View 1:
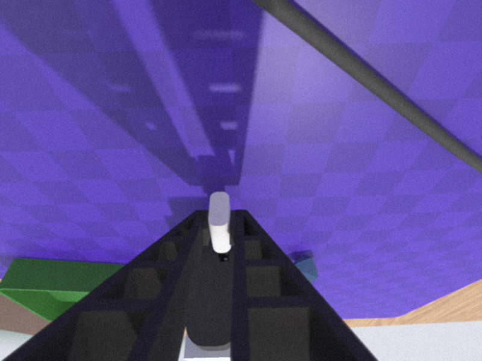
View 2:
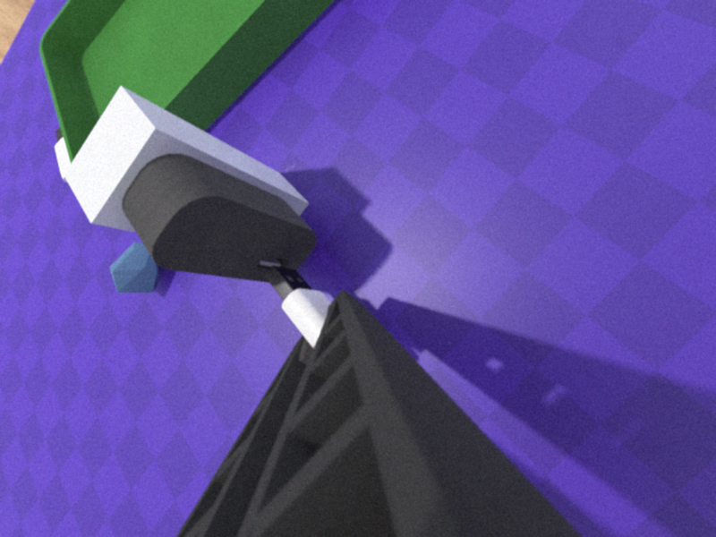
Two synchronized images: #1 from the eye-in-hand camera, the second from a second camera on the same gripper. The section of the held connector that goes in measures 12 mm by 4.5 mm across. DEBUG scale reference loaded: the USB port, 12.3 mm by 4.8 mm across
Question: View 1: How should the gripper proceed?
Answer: It's lined up and straight, so push it straight in.
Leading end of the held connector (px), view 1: (223,246)
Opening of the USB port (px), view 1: (224,249)
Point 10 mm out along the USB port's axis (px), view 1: (223,241)
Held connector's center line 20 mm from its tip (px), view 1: (221,227)
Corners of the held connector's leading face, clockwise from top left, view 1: (219,235), (228,235), (228,258), (218,258)
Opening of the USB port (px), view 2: (273,264)
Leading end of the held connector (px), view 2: (280,272)
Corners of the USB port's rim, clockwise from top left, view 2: (265,255), (289,261), (281,271), (255,267)
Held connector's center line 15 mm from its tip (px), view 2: (307,305)
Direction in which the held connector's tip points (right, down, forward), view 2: [-0.64, -0.65, 0.41]
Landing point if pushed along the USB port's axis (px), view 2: (273,264)
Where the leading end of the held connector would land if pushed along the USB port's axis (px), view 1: (224,249)
